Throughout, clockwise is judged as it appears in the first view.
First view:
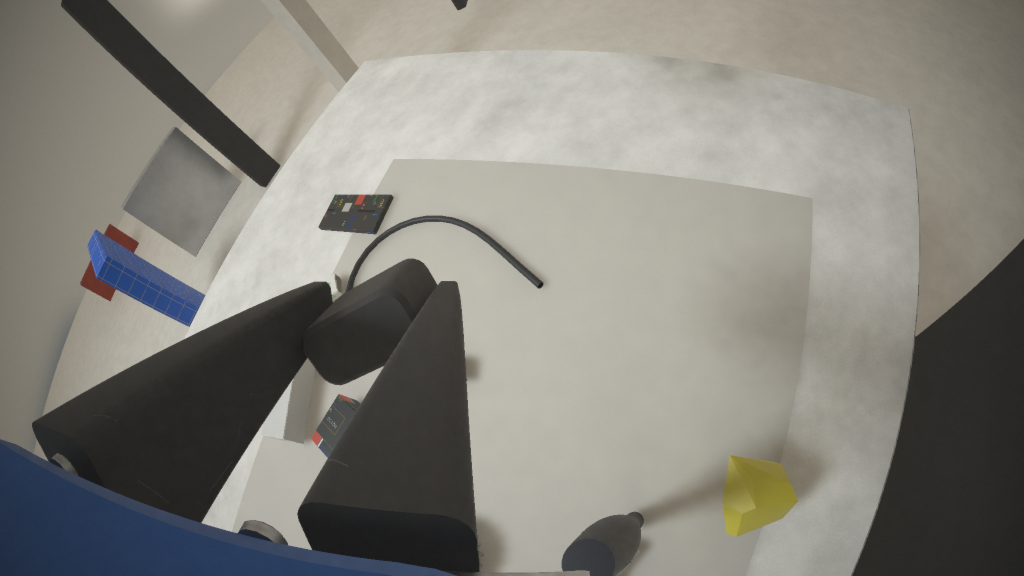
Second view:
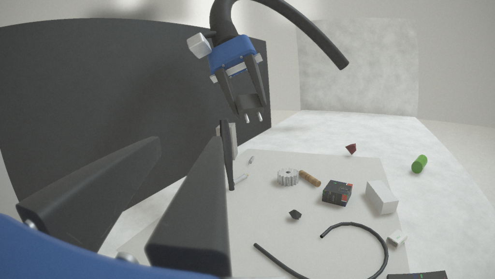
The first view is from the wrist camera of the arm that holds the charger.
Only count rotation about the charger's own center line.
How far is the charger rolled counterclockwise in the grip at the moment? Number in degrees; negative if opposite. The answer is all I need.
27
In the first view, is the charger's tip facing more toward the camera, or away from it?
Away
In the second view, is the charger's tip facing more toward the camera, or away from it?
Toward
